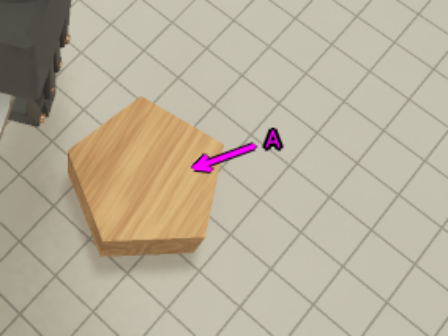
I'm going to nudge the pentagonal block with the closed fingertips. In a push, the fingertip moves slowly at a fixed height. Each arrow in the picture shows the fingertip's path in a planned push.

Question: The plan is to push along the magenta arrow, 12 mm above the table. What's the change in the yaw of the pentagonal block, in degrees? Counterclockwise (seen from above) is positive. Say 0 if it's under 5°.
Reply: 0
